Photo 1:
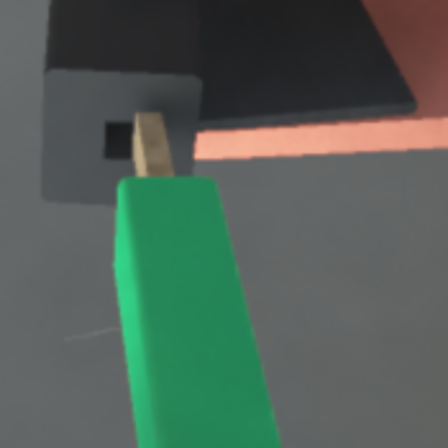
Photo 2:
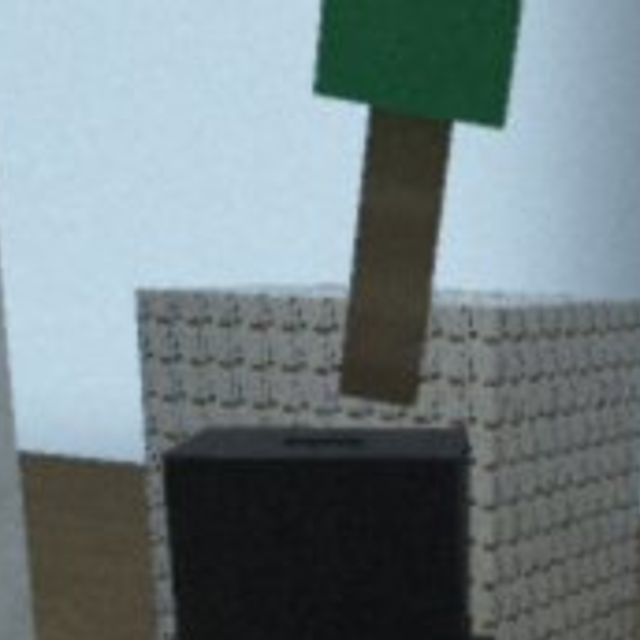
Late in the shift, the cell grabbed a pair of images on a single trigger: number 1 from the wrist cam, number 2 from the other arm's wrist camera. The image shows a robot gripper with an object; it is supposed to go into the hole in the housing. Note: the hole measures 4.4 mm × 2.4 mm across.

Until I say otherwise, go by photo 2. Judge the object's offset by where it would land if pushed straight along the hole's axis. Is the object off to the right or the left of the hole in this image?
The right
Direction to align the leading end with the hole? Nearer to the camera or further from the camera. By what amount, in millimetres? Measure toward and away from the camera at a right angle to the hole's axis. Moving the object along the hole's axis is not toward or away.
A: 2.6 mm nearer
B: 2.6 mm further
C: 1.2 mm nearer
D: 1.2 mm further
B
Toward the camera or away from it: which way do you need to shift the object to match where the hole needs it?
Away
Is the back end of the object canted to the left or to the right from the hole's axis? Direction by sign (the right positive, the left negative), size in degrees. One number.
9
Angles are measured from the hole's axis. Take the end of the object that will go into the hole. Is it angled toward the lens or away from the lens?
Away from the lens
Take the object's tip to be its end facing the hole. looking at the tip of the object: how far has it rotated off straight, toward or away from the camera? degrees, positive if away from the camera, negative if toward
+6°
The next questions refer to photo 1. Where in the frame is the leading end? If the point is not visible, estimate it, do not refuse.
[147, 132]
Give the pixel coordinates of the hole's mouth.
[118, 141]
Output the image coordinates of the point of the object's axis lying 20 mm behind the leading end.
[173, 274]
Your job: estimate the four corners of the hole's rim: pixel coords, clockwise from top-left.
[105, 121], [134, 122], [131, 160], [103, 159]
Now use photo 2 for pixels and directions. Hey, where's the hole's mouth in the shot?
[324, 441]
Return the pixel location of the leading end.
[378, 398]
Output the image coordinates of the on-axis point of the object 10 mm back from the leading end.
[402, 195]
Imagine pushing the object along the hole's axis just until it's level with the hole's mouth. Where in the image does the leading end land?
[379, 446]
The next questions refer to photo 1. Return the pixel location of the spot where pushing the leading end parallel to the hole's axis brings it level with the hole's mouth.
[147, 114]
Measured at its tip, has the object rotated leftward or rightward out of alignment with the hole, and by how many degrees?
Leftward, 5°
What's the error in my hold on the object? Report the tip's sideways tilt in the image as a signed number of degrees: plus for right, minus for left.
-5°
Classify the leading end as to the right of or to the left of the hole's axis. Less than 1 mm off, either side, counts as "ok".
right
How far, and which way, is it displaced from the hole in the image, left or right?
2.4 mm right
